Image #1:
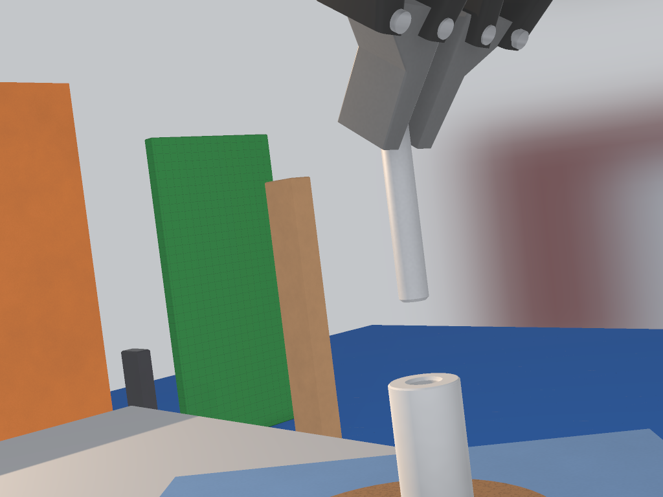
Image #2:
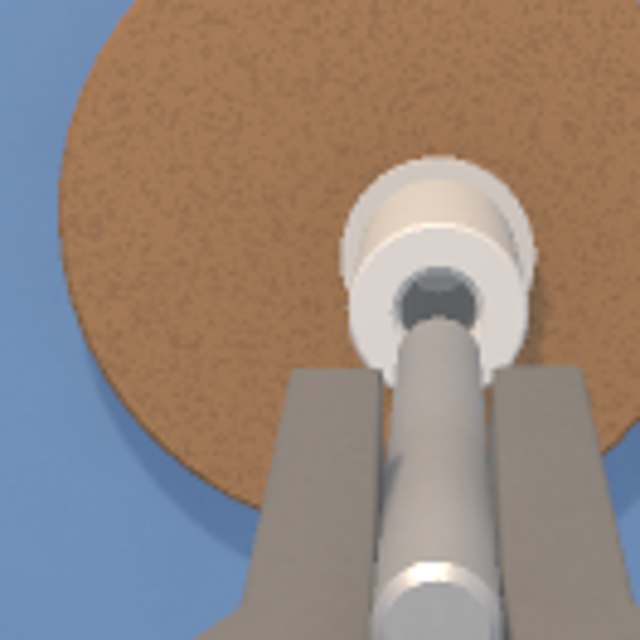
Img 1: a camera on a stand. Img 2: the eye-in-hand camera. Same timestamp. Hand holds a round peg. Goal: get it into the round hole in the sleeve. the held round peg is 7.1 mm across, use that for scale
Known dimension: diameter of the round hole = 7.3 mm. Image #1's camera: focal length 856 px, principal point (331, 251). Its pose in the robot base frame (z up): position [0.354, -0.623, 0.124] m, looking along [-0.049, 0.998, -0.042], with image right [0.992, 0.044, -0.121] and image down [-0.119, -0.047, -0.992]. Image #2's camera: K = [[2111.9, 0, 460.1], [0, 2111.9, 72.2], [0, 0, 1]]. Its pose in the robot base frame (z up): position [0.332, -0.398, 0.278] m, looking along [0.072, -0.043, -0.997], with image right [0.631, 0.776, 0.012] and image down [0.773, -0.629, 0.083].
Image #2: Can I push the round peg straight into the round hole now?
Yes. It's lined up and straight, so guide it straight in.
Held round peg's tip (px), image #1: (414, 300)
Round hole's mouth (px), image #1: (423, 380)
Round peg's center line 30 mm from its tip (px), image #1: (399, 173)
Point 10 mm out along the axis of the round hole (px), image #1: (418, 338)
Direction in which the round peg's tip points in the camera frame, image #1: [0.12, 0.99, 0.04]
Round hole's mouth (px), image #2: (438, 313)
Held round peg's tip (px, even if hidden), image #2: (438, 357)
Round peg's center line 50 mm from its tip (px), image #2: (437, 534)
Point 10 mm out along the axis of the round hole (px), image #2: (438, 335)
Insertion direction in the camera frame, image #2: [-0.01, -0.08, 1.00]
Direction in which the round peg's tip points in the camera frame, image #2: [-0.01, -0.08, 1.00]
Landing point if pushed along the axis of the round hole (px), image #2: (438, 313)
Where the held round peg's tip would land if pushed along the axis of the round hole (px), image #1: (423, 380)
